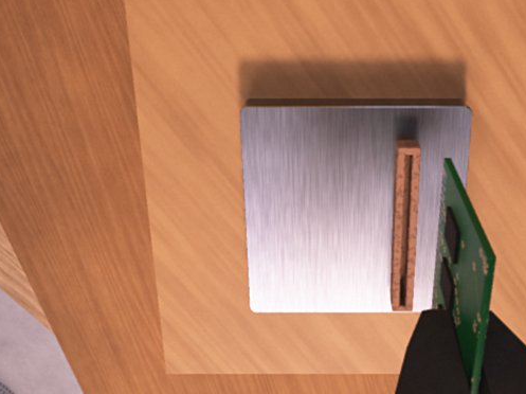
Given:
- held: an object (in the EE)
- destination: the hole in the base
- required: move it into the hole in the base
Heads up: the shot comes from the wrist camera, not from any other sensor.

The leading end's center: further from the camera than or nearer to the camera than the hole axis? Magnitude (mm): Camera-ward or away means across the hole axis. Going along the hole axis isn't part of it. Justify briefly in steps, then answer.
Leading end at (438, 260), hole at (405, 233)
Gap along the axis ≈ 44.9 mm
Pushed straight in, it lands at (411, 180)
Its miss has a component of 50.5 px nearer to the camera
Scale that way ≈ 2.51 px/mm
Offset = 50.5 / 2.51 = 20.1 mm
So: nearer, 20.1 mm
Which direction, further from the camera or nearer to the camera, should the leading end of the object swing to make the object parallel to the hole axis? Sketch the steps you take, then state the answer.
If it were straight, the object would be seen about 37° from end-on
It's seen about 42° from end-on
Its back end leans 42 - 37 = 5° further from the camera, so its leading end points nearer to the camera
So: further
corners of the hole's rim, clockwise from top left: (405, 155), (412, 155), (405, 305), (399, 305)
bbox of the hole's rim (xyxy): [399, 155, 412, 305]
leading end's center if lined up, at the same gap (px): (429, 328)
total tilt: 4°
